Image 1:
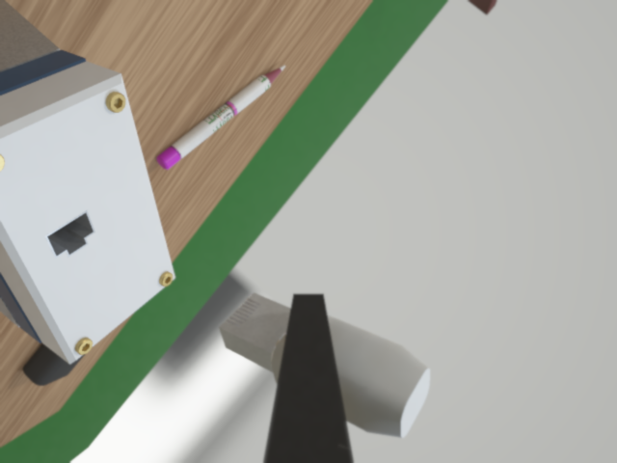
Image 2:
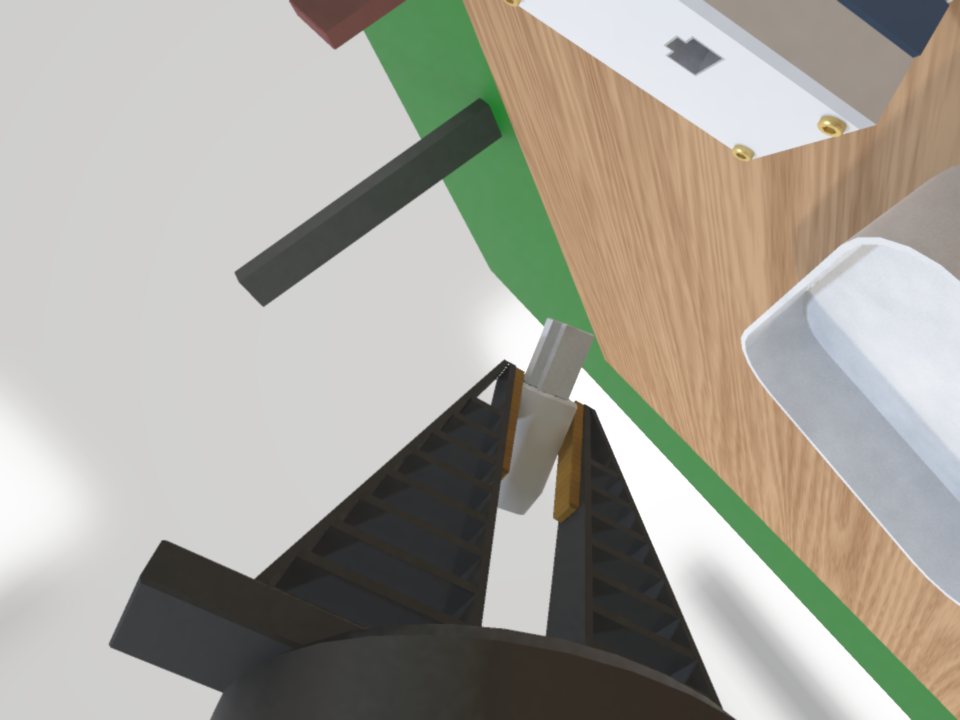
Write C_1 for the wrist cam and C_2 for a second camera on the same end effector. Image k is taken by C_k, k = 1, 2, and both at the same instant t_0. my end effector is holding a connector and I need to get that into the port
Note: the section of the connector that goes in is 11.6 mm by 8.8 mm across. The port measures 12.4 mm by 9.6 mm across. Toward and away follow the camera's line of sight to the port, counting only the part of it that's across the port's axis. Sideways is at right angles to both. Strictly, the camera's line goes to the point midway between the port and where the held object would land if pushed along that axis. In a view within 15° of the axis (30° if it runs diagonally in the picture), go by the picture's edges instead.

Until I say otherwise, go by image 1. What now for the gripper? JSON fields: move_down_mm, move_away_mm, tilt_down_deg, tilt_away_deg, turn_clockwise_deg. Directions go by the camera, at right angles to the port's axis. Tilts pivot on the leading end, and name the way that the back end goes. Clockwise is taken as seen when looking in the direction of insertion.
{"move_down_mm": 2.9, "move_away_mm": 5.4, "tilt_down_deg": 4, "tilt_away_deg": 7, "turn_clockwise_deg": 0}
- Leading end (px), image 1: [239, 319]
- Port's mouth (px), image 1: [71, 234]
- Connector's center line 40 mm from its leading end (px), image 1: [407, 398]
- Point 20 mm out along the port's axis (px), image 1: [118, 262]
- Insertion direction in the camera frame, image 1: [-0.82, -0.37, 0.43]
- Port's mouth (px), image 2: [694, 57]
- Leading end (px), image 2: [573, 327]
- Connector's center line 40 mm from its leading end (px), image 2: [505, 495]
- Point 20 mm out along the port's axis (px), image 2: [647, 140]
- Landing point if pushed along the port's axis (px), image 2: [716, 73]
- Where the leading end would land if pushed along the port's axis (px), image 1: [64, 217]
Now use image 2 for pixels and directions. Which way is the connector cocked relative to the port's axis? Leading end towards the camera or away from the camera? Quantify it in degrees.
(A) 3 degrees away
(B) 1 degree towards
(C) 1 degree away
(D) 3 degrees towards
D
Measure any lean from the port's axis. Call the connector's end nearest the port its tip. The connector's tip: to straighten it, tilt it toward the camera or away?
Away, by 3°.
